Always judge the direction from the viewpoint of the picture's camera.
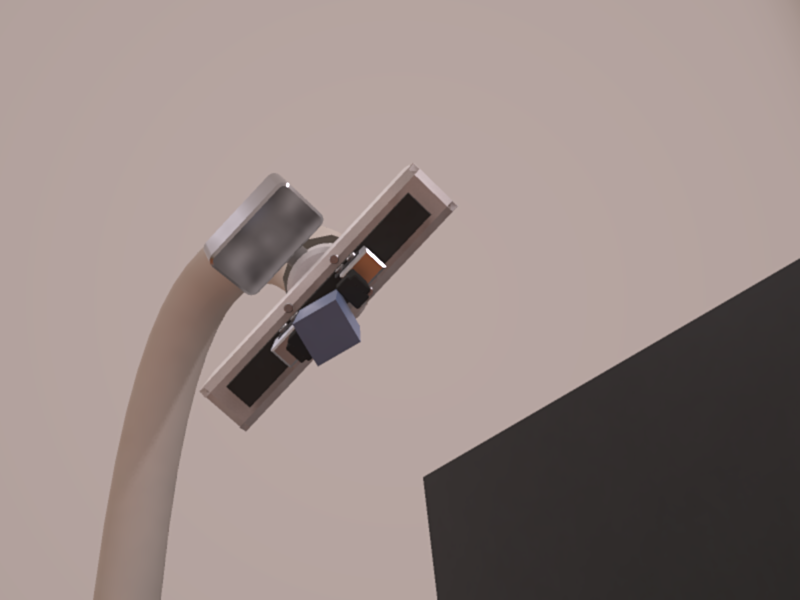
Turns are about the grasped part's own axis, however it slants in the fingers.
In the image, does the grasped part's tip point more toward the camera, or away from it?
toward
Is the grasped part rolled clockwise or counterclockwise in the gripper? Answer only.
clockwise
